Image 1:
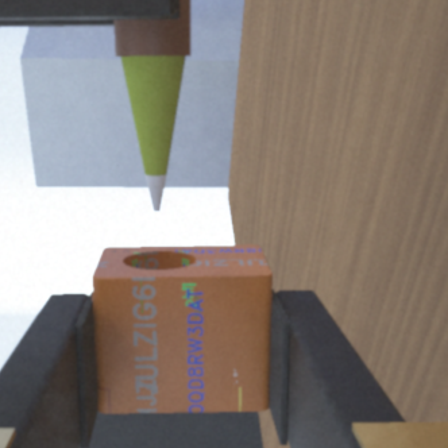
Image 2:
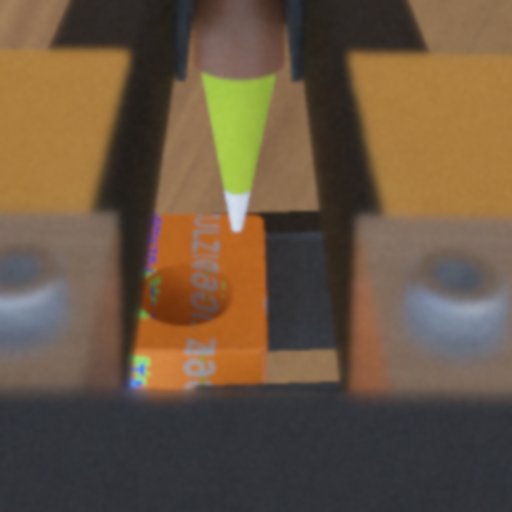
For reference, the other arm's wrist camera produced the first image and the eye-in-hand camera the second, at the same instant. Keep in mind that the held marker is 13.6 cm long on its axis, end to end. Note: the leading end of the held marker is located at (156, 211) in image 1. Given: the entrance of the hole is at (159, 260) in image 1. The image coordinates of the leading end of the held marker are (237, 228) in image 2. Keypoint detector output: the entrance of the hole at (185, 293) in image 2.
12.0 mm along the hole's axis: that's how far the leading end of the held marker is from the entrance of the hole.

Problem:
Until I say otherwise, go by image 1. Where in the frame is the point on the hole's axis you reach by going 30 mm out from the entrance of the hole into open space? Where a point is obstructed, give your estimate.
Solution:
(156, 114)
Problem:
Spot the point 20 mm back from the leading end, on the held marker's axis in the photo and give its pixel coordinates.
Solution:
(154, 106)
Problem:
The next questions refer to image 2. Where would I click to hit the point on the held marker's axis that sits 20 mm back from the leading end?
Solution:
(238, 113)
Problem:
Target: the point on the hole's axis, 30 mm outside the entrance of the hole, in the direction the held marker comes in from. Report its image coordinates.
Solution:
(185, 124)
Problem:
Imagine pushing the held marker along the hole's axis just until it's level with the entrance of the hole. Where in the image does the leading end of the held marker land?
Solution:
(236, 294)
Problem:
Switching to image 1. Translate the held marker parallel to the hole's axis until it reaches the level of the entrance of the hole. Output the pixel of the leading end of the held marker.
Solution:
(158, 270)
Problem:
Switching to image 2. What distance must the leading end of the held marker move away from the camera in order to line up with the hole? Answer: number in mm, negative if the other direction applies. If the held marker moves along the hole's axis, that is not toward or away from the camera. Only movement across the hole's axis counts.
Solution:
0
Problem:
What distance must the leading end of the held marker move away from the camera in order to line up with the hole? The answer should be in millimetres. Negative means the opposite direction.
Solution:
0
